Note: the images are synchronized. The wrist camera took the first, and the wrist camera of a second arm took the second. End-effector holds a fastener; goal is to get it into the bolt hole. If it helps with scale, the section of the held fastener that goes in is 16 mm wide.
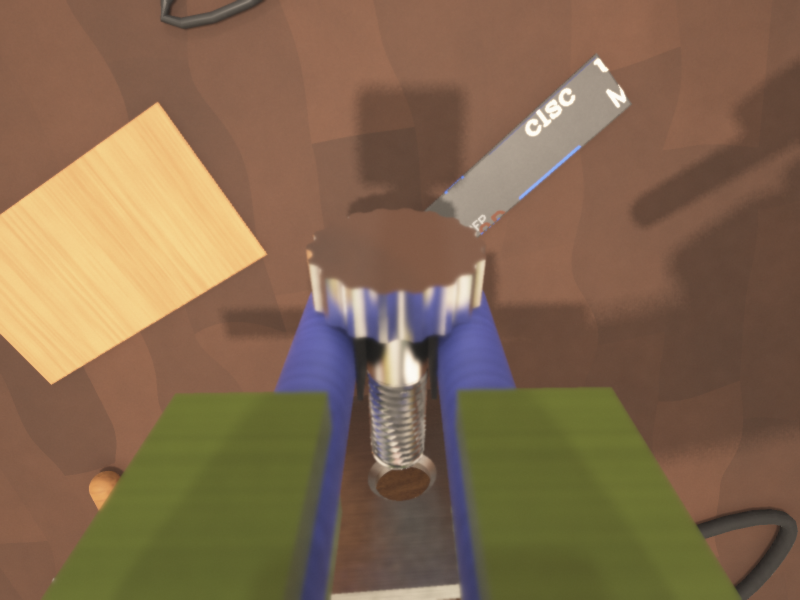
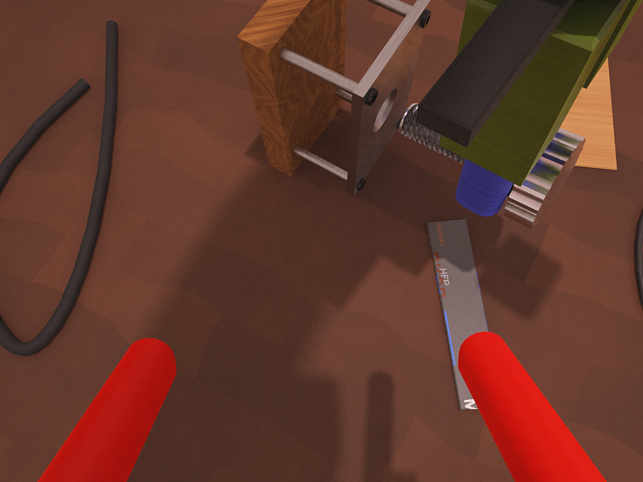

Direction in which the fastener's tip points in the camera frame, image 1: [0.00, 0.82, 0.57]
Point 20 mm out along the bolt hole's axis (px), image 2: x=425, y=129
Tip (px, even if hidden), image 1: x=397, y=448
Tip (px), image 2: x=408, y=119
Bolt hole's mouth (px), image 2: x=385, y=110
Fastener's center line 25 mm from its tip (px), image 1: x=397, y=388
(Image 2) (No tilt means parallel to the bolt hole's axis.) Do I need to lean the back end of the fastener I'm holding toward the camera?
No.
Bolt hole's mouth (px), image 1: x=402, y=474
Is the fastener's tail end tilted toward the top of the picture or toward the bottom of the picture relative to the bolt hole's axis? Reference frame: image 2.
Up
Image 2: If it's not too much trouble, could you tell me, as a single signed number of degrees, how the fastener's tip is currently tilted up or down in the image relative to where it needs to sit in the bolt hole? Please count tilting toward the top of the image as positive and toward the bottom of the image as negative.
-2°
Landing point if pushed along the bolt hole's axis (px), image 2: x=385, y=107
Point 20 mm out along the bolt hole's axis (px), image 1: x=394, y=420
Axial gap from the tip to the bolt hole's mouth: 11.4 mm
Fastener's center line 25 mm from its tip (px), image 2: x=458, y=141
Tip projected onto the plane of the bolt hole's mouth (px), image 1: x=401, y=478
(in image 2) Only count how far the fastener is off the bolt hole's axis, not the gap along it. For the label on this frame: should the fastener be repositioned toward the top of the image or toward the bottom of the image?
Bottom
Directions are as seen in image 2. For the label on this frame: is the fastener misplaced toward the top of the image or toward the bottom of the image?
Top
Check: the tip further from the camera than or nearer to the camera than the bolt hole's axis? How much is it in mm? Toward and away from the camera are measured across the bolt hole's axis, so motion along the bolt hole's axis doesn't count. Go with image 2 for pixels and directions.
1.4 mm nearer
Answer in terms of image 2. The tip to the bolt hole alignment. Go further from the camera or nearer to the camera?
Further
